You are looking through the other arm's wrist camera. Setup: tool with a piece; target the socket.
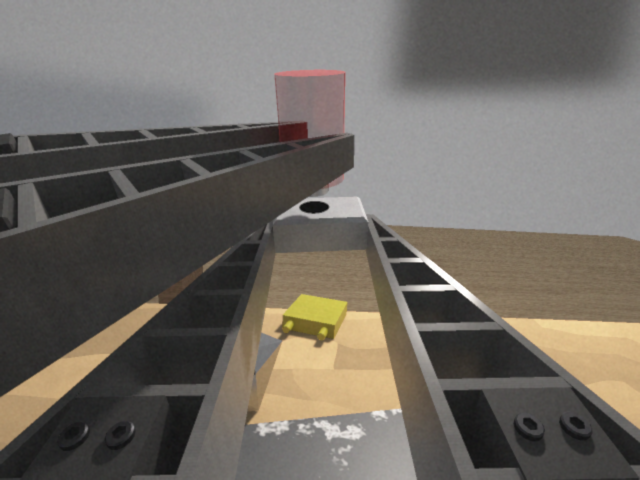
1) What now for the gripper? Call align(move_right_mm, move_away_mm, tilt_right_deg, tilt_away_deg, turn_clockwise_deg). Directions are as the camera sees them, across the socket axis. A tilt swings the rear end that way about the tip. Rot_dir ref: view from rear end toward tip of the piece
align(0.0, 0.0, 0, 0, 0)
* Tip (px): [313, 191]
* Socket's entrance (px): [314, 207]
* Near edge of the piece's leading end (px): [313, 197]
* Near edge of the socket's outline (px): [314, 213]
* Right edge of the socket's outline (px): [329, 206]
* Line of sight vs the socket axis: 65 degrees
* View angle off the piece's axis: 67 degrees
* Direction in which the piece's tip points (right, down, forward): [0.02, 0.86, 0.52]
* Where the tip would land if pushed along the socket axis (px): [314, 207]
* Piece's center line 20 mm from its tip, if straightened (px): [312, 146]
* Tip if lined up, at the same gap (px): [313, 191]
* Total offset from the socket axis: 0.0 mm
